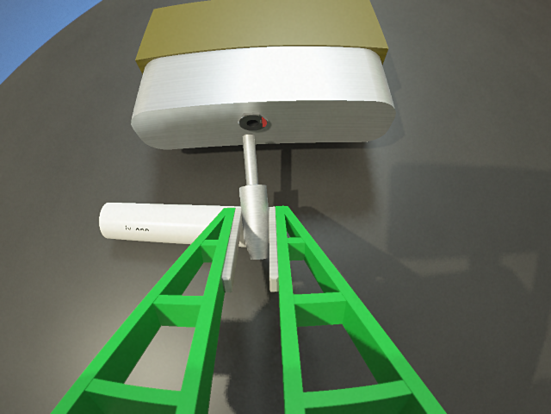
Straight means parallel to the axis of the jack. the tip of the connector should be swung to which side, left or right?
right
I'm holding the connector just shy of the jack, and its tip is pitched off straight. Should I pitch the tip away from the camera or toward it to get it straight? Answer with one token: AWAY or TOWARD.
AWAY
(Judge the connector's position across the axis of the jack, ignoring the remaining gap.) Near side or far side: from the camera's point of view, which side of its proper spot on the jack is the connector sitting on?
Far side
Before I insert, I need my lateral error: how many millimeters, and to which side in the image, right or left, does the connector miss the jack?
1.5 mm, left
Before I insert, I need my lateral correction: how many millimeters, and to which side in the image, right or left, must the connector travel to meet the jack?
1.5 mm, right
